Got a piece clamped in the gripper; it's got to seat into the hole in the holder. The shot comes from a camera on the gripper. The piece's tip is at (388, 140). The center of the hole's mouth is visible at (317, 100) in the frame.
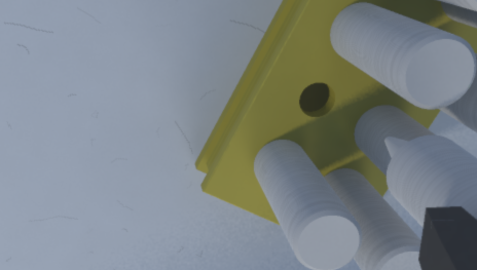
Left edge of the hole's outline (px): (299, 100)
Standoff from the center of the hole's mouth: 41.2 mm
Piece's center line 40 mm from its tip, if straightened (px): (467, 208)
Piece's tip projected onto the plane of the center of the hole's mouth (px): (338, 96)
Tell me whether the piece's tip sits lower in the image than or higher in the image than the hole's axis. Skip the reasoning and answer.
Higher
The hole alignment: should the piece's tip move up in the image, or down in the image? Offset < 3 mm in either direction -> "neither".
neither
